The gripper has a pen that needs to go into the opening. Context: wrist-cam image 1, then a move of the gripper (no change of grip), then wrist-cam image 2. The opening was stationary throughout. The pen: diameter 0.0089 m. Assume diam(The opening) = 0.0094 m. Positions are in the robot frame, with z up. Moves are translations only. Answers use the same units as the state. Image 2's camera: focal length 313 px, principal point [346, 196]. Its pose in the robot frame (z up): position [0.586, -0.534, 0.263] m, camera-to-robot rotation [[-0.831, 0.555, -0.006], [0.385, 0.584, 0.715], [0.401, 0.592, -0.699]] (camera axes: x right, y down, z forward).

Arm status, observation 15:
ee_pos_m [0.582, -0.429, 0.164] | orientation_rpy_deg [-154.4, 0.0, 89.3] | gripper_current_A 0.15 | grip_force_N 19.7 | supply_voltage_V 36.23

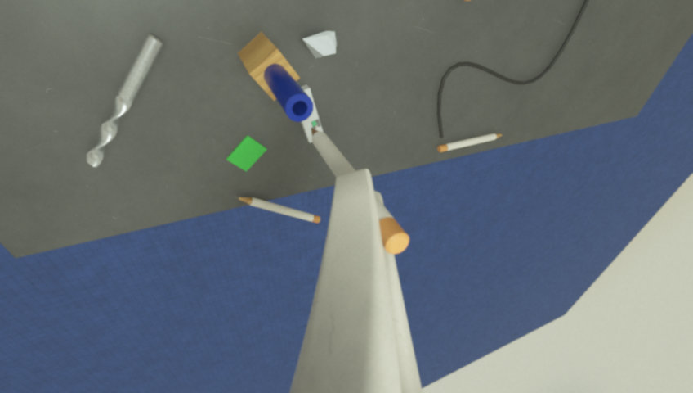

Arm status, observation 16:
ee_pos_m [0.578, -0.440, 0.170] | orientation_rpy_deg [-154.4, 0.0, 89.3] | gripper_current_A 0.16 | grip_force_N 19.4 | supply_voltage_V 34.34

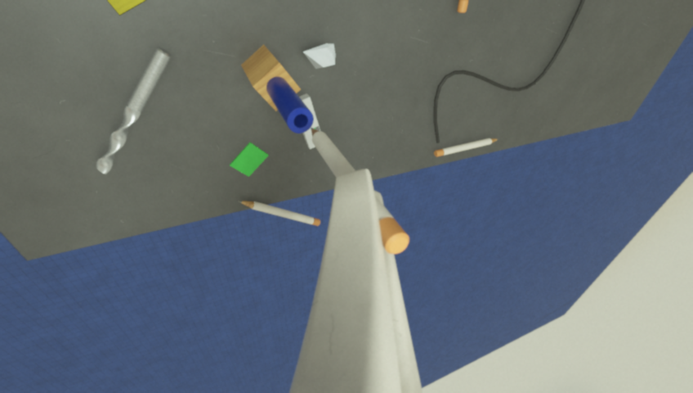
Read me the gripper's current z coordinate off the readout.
0.170
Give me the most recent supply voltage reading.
34.34 V
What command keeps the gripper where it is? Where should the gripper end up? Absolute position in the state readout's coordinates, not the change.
[0.578, -0.440, 0.170]
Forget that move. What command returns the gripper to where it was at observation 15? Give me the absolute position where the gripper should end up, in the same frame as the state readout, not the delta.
[0.582, -0.429, 0.164]
